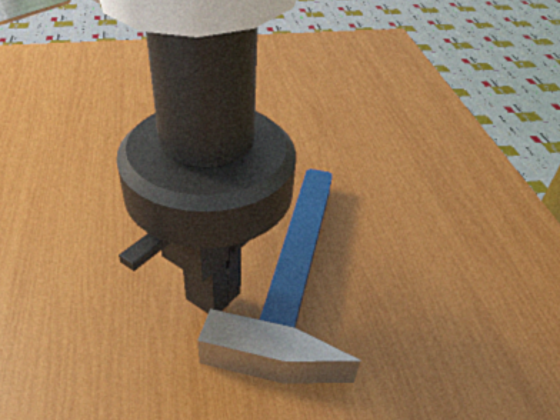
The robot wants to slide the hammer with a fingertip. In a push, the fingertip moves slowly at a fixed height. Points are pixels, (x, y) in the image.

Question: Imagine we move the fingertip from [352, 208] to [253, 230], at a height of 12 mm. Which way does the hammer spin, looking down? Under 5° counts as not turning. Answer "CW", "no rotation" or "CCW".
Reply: CCW
